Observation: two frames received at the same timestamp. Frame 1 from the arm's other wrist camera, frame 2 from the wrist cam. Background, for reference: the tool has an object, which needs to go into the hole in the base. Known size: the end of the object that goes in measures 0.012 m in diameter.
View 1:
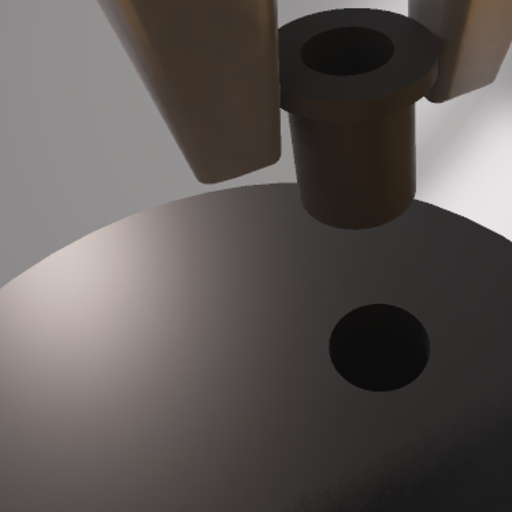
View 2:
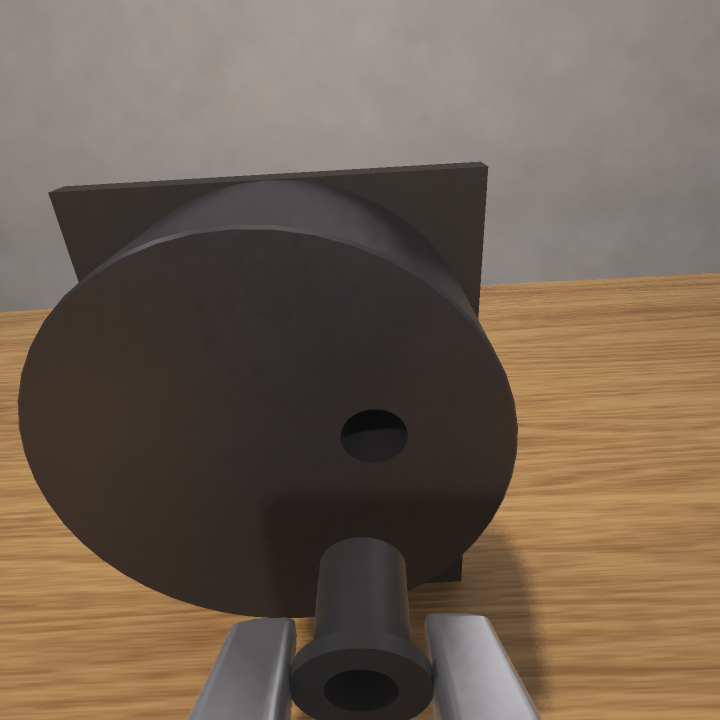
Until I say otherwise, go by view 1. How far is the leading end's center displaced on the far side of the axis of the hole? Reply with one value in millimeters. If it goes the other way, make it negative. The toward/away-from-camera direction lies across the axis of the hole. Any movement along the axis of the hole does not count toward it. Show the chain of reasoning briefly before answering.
View 1: leading end at [357, 186], hole at [379, 345]
View 2: leading end at [362, 567], hole at [374, 436]
Let g be the gap along the axis, d the offset away from view 1's camera, and s the offset to the right in view 1
s ≈ -2.0 mm
In view 1 it looks 14.9 mm out along the axis: 0.6 g + 0.8 d + 0.01 s = 14.9
In view 2 it looks 17.9 mm out along the axis: 0.62 g - 0.66 d + 0.42 s = 17.9
Solving: g = 27.8 mm, d = -2.2 mm
Answer: -2.2
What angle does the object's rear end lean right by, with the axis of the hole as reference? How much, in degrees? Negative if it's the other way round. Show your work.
Leading end at [357, 186]
10 mm back along its center line: [351, 106]
If it were straight, that would be at [354, 105]
The difference has a component of 3.1 px left
At about 10.56 px/mm, that's 3.1 / 10.56 = 0.3 mm
Its rear end leans asin(0.3 / 10) = 2° that way, so its leading end points right
Answer: -2
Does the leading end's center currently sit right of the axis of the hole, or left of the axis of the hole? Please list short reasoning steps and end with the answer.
Leading end at [357, 186], hole at [379, 345]
Gap along the axis ≈ 27.9 mm
Pushed straight in, it lands at [363, 360]
Its miss has a component of 16.5 px left
Scale that way ≈ 8.07 px/mm
Offset = 16.5 / 8.07 = 2.0 mm
Answer: left
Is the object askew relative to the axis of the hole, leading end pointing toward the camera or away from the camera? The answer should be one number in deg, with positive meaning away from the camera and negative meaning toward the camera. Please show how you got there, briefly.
Leading end at [357, 186]
10 mm back along its center line: [351, 106]
If it were straight, that would be at [354, 105]
The difference has a component of 1.0 px toward the camera
At about 6.03 px/mm, that's 1.0 / 6.03 = 0.2 mm
Its rear end leans asin(0.2 / 10) = 1° that way, so its leading end points away from the camera
Answer: +1
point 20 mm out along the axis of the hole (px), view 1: [377, 227]
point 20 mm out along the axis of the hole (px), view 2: [379, 518]
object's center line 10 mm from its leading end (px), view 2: [361, 636]
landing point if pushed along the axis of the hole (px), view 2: [359, 440]
